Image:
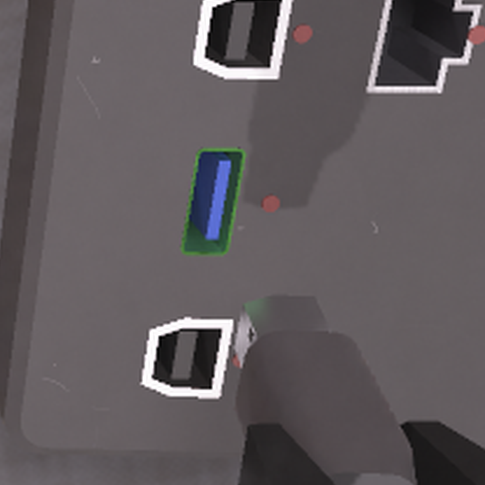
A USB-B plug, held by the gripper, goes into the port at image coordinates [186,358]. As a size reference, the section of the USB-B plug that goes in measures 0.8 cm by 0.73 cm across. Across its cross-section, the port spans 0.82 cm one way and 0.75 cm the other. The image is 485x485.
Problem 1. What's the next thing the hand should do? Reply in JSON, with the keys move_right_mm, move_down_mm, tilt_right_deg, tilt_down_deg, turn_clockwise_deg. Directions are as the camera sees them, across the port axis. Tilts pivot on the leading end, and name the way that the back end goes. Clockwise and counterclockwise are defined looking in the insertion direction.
{"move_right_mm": -3.5, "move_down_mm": 10.9, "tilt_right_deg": 5, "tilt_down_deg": -6, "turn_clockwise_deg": 1}
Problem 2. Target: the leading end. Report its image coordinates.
[272, 326]
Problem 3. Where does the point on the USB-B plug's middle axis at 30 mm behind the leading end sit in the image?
[336, 472]
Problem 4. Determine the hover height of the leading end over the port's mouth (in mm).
15.9 mm
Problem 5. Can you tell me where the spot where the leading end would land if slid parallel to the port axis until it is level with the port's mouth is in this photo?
[230, 275]
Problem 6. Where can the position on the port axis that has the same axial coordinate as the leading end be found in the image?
[223, 413]
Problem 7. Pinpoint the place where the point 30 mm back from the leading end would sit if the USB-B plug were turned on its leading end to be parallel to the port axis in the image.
[370, 446]
